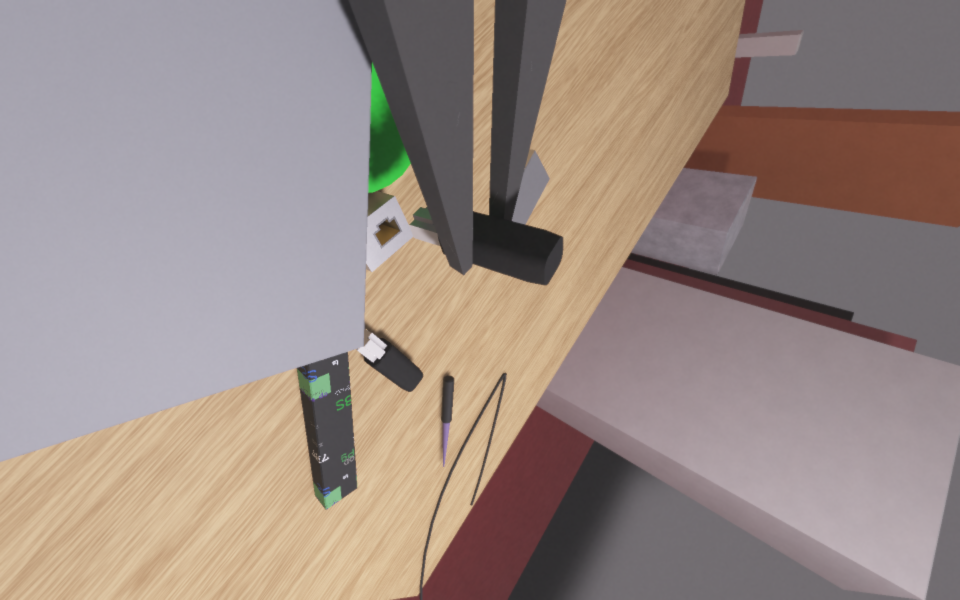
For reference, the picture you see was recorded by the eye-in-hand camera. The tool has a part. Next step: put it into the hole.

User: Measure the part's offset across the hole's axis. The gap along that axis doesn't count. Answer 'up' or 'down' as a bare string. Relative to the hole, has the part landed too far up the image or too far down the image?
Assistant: up

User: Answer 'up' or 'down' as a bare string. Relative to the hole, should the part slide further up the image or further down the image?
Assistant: down

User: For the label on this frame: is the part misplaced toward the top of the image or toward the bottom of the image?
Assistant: Top

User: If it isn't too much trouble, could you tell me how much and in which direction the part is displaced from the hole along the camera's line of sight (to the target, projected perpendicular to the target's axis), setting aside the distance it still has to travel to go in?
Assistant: 11.9 mm toward the camera

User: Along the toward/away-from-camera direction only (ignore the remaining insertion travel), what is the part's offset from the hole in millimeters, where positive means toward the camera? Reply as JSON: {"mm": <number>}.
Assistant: {"mm": 11.9}

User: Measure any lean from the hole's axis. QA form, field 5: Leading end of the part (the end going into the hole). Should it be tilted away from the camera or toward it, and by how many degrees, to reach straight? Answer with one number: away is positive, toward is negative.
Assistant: 11°

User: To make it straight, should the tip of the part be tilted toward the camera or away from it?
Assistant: The tip should be tilted 11° away from the camera.

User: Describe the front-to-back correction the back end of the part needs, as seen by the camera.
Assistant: Leaning toward the camera
